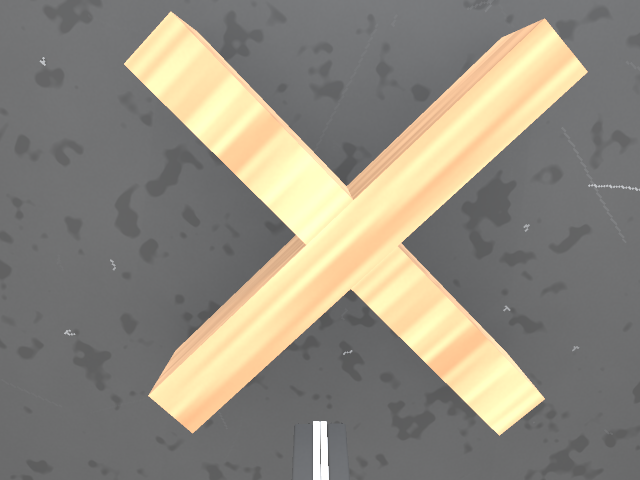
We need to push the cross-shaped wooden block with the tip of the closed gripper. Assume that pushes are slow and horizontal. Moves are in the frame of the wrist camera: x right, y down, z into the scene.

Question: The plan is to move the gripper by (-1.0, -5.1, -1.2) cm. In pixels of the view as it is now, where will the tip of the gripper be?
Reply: (277, 241)

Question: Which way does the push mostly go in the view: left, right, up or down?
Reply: up

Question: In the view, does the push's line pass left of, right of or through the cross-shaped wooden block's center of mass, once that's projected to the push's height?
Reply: Left of it

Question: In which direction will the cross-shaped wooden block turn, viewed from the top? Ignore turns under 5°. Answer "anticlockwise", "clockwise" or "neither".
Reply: clockwise
